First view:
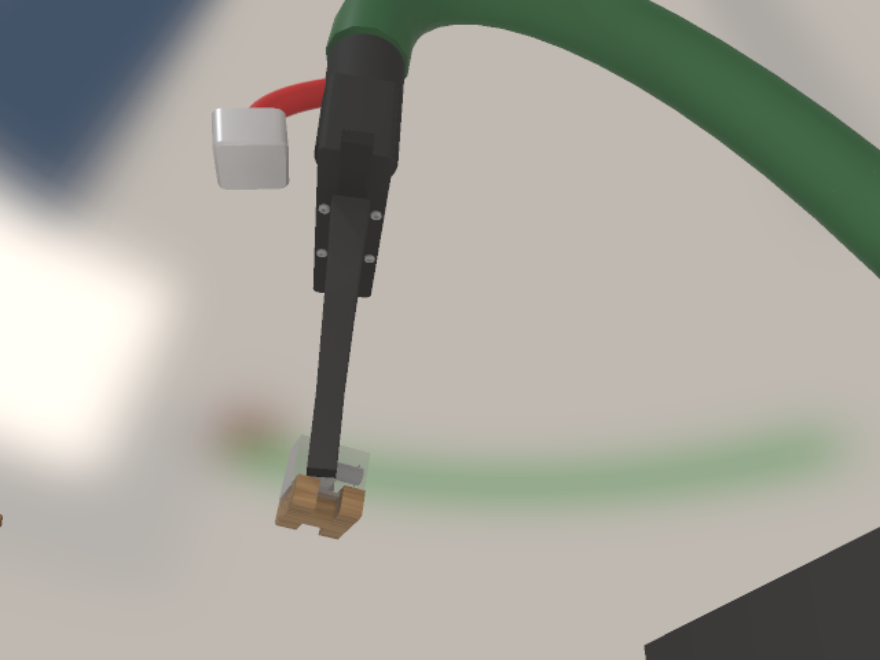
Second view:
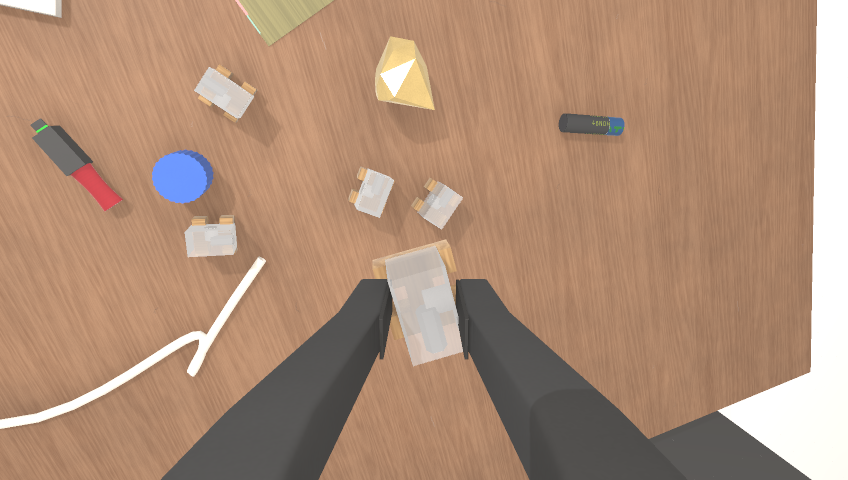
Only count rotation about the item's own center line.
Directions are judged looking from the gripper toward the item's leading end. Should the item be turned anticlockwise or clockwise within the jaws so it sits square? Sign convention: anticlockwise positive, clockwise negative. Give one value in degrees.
-15
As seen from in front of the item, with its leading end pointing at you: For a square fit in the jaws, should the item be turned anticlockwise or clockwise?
anticlockwise
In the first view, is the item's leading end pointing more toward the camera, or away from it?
toward
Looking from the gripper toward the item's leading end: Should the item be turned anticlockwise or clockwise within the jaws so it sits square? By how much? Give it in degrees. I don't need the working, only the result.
clockwise, 15 deg
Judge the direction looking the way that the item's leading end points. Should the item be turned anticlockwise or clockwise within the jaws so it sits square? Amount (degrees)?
clockwise, 15 deg
